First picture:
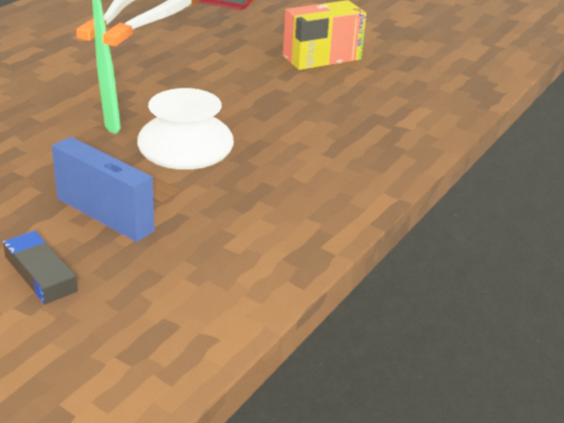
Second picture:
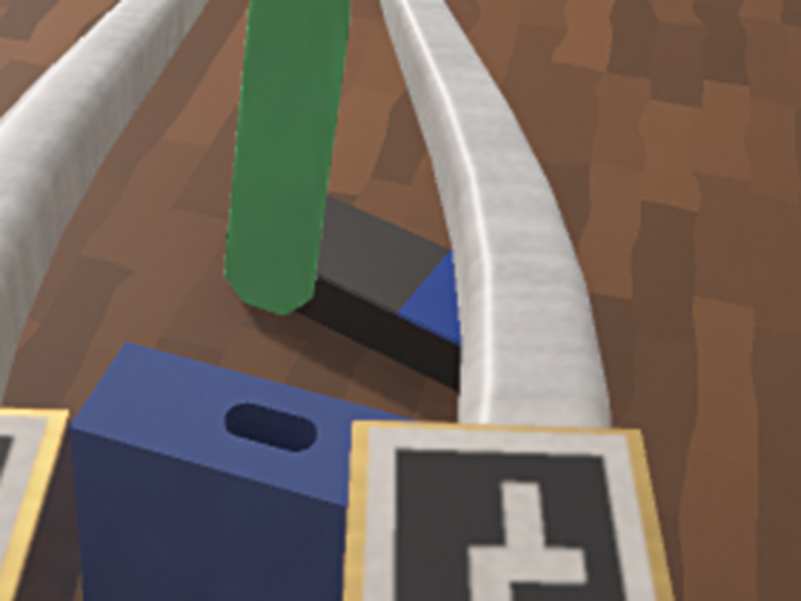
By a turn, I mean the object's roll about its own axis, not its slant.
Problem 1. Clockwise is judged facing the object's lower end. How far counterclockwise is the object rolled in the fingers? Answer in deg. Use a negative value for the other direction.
18
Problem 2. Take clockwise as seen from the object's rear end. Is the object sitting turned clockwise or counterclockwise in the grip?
Clockwise
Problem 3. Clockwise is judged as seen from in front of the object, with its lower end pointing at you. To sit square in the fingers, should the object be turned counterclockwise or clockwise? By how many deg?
Clockwise, 18°
